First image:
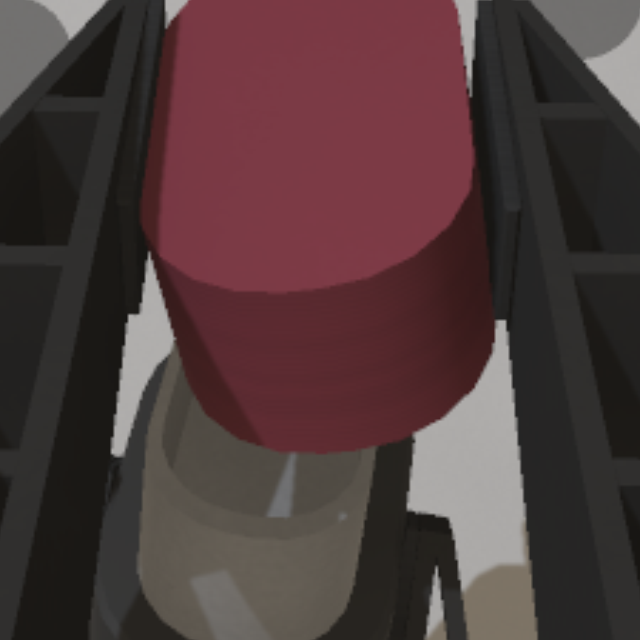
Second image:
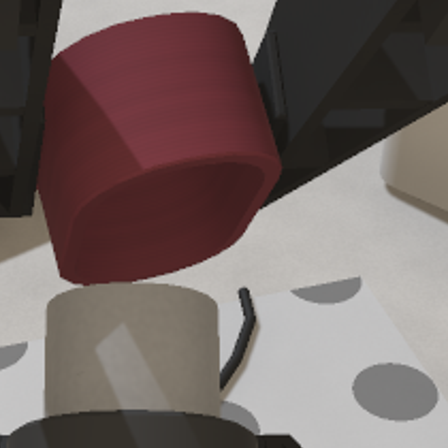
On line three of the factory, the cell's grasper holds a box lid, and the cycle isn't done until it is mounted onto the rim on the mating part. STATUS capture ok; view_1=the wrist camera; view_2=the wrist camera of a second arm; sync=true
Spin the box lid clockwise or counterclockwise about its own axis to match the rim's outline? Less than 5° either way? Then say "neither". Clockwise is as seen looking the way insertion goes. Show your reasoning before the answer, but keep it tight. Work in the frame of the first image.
Across its leading end, its midline runs from (192, 272) to (487, 240)
Matched to the rim, that would run from (195, 258) to (488, 254)
So it's rolled about 8° counterclockwise
Answer: clockwise

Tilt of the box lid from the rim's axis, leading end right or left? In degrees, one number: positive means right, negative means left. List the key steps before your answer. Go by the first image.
Leading end at (339, 256)
10 mm back along its center line: (318, 159)
If it were straight, that would be at (353, 156)
The difference has a component of 33.6 px left
At about 13.4 px/mm, that's 33.6 / 13.4 = 2.5 mm
Its rear end leans asin(2.5 / 10) = 14° that way, so its leading end points right
Answer: 14

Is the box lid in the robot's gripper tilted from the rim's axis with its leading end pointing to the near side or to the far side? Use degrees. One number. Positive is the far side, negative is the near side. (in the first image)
3

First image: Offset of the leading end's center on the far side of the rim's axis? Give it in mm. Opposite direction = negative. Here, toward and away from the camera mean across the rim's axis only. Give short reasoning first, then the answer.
The first image: leading end at (339, 256), rim at (276, 373)
The second image: leading end at (164, 227), rim at (132, 334)
Let g be the gap along the axis, d the offset away from the first image's camera, and s the offset to the right in the first image
s ≈ 3.7 mm
In the first image it looks 9.3 mm out along the axis: 0.69 g + 0.72 d - 0.01 s = 9.3
In the second image it looks 12.0 mm out along the axis: 0.95 g - 0.31 d - 0.02 s = 12.0
Solving: g = 12.9 mm, d = 0.6 mm
Answer: 0.6
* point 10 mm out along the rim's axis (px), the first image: (287, 282)
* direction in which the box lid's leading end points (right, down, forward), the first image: [0.16, 0.82, 0.54]
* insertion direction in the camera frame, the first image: [-0.10, 0.85, 0.52]
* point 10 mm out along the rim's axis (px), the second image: (132, 249)
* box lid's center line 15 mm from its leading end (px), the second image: (131, 107)
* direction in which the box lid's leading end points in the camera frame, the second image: [0.25, 0.95, -0.20]
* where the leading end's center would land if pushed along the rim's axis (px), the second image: (165, 336)
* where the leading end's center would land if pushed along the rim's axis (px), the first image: (322, 374)

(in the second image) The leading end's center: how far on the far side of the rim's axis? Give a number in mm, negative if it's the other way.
0.9
